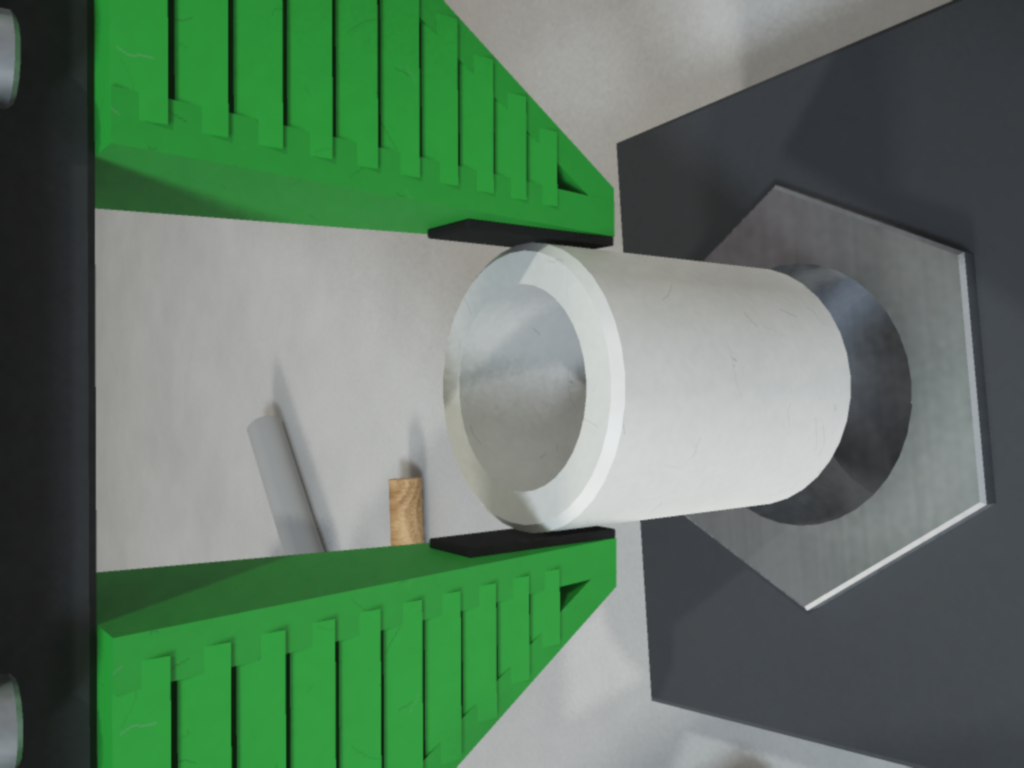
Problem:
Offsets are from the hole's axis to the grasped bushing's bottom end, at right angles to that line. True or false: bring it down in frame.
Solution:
True

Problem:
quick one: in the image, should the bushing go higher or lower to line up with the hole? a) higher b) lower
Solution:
b

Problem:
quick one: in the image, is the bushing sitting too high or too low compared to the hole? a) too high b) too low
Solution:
a

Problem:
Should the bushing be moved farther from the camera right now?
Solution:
No

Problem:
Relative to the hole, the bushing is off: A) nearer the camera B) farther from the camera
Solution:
B

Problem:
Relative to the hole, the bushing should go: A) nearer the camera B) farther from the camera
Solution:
A
